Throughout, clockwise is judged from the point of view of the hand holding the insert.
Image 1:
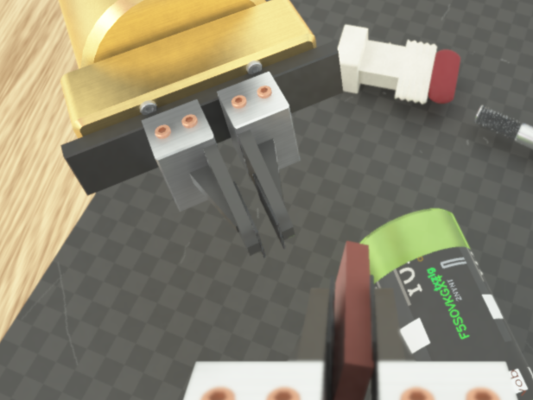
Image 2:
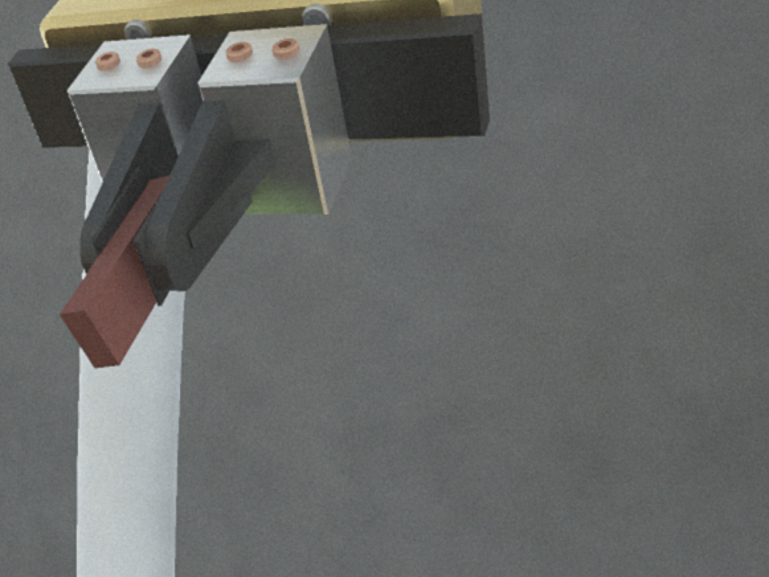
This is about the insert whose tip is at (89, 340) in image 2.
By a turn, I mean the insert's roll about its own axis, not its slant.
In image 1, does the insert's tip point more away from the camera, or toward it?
Away
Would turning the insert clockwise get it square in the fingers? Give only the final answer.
No
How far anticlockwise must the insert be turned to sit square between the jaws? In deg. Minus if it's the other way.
13
